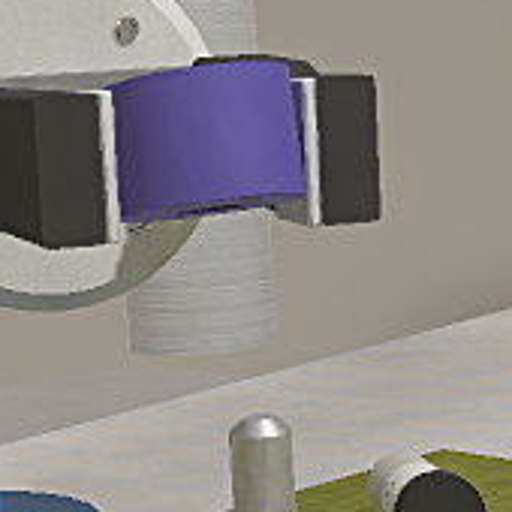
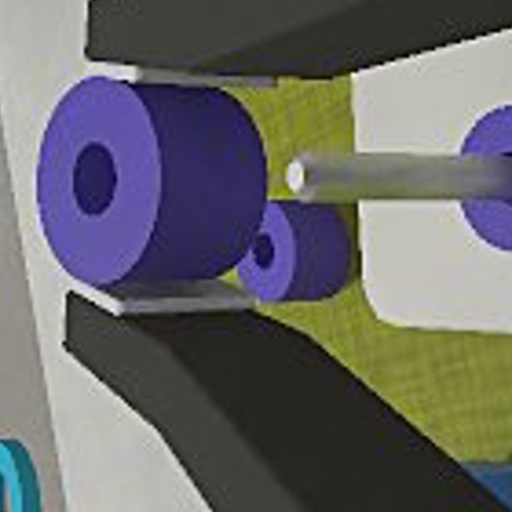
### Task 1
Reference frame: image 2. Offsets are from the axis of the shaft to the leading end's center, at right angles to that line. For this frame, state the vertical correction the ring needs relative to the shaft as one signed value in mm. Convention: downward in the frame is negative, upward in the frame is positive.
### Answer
+1.0 mm
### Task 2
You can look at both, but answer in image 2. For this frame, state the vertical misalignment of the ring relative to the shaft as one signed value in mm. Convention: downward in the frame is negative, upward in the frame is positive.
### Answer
-1.0 mm
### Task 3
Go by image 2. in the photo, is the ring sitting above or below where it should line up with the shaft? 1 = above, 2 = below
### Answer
2
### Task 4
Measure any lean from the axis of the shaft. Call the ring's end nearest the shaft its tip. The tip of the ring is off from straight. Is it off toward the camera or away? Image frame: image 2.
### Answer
away
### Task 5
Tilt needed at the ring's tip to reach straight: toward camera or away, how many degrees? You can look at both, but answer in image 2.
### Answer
Toward, 9.1°
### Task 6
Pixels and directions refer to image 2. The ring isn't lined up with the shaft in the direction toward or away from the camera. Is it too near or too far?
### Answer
Too near
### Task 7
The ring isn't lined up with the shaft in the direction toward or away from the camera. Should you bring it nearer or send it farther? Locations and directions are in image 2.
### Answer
Farther
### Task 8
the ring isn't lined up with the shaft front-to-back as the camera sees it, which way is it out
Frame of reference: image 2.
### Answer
forward, toward the camera
